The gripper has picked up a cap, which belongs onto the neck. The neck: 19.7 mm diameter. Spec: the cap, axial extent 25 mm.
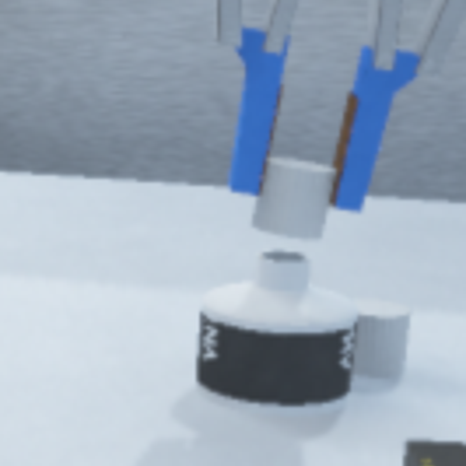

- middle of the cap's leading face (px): (286, 231)
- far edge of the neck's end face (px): (284, 250)
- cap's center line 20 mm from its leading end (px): (297, 177)
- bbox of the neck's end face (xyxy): [256, 250, 310, 262]
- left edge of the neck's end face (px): (256, 254)
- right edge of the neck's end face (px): (311, 257)
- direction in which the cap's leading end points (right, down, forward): [-0.13, 0.95, 0.29]
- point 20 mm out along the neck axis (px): (288, 202)
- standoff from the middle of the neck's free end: 0.99 cm
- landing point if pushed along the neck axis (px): (283, 258)
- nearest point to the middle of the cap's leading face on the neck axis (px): (285, 229)

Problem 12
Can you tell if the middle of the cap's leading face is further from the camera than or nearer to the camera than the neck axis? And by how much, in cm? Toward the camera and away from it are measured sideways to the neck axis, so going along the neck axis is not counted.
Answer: Unclear from this view: probably between 0.80 cm nearer and 1.60 cm further. A closer look or another angle would help.

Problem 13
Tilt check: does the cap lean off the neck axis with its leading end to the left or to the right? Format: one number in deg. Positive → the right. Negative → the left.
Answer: -7

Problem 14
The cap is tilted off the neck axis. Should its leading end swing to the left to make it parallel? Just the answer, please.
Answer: no
